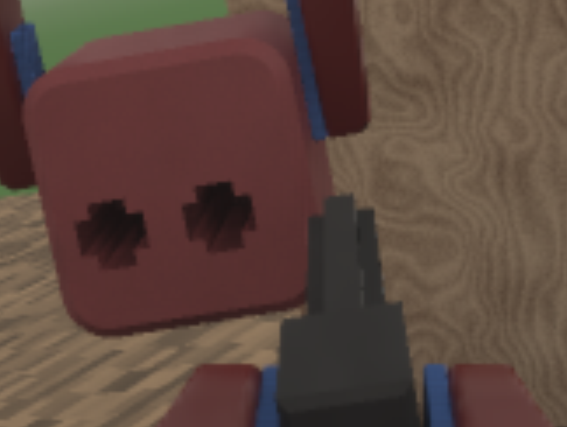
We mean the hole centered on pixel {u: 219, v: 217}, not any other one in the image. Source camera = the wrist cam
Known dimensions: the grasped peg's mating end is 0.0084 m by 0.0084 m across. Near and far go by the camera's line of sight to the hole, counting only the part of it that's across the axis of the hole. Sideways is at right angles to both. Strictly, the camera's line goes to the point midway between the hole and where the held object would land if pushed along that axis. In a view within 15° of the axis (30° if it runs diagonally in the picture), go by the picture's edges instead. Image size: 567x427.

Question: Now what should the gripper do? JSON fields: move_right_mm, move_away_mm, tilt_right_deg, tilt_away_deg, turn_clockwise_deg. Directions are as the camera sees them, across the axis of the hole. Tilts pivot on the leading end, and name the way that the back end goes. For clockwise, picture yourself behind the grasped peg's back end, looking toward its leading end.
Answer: {"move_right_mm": -15.7, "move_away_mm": 7.5, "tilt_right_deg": -4, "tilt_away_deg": 2, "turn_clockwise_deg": -2}
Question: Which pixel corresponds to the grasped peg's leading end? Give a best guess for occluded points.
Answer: (343, 226)
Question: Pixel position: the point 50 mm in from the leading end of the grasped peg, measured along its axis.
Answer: (349, 350)
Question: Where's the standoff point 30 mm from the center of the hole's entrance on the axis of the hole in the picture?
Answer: (185, 282)
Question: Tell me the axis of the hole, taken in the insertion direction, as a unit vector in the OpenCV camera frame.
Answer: [0.05, -0.18, 0.98]
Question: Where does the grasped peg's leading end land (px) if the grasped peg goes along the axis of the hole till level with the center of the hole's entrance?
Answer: (347, 208)
